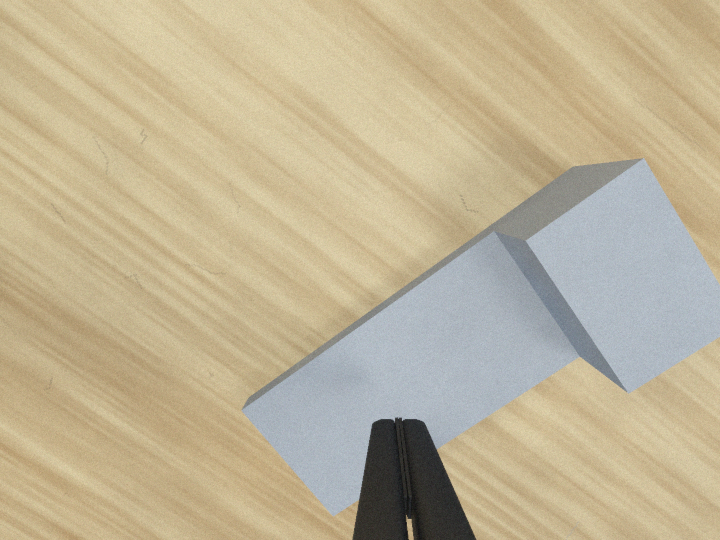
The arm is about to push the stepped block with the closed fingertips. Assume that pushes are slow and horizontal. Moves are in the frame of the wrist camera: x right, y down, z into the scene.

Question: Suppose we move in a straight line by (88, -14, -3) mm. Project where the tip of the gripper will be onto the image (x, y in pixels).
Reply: (700, 384)

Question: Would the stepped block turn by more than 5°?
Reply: No.

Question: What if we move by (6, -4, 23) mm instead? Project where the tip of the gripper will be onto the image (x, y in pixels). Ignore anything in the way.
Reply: (409, 391)

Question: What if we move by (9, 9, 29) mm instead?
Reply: (414, 422)

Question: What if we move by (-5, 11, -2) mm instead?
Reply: (382, 467)

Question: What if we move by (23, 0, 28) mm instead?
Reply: (452, 397)

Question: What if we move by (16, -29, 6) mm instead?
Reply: (446, 325)

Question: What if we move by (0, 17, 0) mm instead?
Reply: (398, 483)
